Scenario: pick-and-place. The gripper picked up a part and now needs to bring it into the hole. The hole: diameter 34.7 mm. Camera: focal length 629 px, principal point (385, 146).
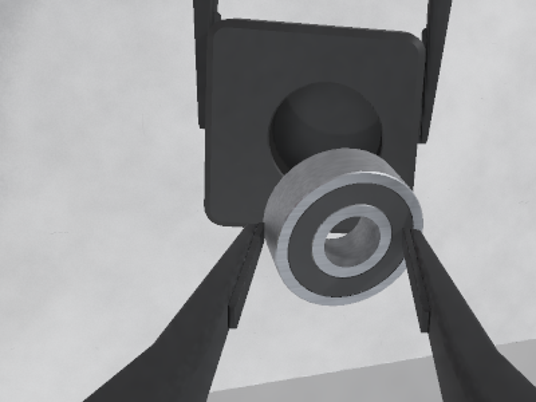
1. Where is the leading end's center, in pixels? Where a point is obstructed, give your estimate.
(335, 214)
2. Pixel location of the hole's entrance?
(325, 139)
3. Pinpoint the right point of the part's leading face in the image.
(403, 201)
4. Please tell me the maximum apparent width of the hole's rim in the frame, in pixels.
114 px
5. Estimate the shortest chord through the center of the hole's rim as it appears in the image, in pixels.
110 px
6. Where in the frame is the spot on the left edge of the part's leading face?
(263, 229)
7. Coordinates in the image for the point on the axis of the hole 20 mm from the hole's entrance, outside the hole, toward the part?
(321, 154)
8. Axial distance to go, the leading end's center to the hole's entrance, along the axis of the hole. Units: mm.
Unclear when looking along the axis: about 31 to 51 mm. A look from the side would settle it.
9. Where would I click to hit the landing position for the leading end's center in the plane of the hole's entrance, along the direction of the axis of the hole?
(342, 163)
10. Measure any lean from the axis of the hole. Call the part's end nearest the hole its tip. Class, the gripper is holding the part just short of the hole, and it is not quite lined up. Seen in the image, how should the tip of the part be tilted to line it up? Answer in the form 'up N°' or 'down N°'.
down 13°
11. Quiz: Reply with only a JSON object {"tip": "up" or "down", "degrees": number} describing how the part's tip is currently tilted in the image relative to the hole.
{"tip": "up", "degrees": 13}
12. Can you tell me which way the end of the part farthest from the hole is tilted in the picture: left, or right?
Right
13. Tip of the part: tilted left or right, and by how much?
Left by 20°
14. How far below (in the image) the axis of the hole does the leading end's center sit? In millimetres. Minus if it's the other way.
+7.7
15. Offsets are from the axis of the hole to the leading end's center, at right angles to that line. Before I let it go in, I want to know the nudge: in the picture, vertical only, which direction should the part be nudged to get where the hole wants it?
Up
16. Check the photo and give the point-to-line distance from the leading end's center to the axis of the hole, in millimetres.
9.1 mm
